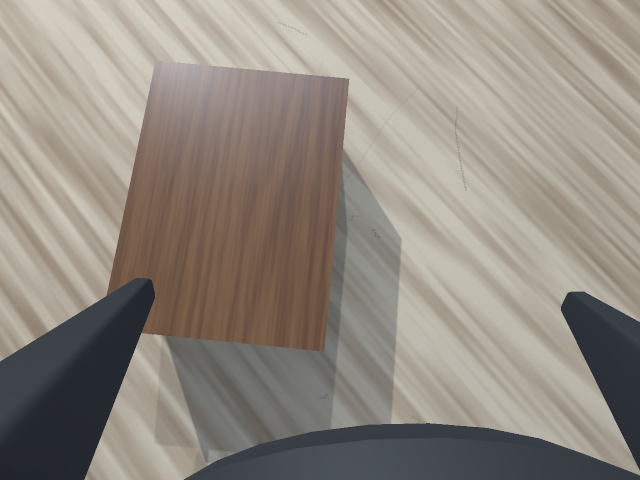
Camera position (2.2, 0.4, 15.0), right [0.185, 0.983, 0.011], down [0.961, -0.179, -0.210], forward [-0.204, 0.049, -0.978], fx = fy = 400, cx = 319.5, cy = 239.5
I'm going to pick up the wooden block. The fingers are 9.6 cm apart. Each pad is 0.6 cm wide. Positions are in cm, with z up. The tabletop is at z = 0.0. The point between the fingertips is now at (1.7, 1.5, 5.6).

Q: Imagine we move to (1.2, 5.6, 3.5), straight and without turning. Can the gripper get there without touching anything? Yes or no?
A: No

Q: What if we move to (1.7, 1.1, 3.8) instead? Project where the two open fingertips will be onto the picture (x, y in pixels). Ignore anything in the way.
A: (163, 296) and (511, 306)
